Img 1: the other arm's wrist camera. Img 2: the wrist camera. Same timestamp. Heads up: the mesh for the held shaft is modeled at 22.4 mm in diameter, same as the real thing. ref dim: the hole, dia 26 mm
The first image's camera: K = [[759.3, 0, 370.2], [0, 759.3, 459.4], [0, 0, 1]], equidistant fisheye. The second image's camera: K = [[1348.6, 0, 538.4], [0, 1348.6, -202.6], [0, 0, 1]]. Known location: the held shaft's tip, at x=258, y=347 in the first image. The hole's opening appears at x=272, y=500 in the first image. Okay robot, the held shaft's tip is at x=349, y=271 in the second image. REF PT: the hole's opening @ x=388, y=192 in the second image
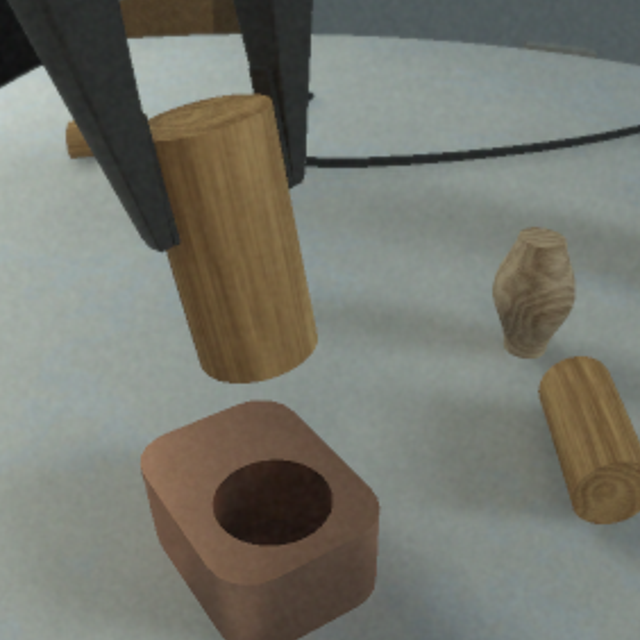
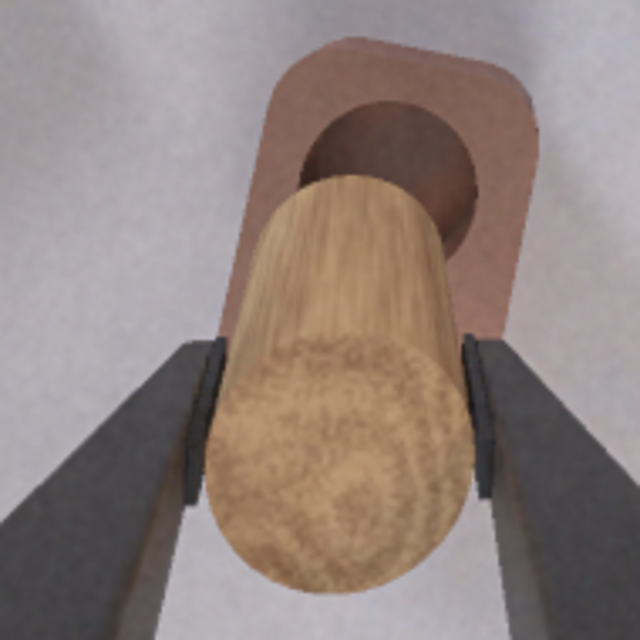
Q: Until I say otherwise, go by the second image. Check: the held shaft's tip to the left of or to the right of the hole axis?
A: left
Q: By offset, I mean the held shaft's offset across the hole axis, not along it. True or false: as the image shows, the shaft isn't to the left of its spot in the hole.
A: False
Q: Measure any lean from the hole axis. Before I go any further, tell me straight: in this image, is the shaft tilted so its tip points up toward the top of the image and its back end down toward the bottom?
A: Yes
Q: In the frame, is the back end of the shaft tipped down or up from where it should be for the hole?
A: down
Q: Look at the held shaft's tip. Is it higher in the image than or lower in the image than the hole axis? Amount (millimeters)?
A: lower, 2.1 mm
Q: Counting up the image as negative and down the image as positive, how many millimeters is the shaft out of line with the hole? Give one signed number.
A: +2.1 mm
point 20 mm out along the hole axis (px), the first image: x=266, y=429
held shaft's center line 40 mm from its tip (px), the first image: x=208, y=143
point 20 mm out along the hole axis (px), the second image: x=373, y=221
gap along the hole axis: 37.9 mm
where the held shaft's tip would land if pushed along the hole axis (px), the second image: x=380, y=207
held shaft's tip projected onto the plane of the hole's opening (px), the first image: x=269, y=493
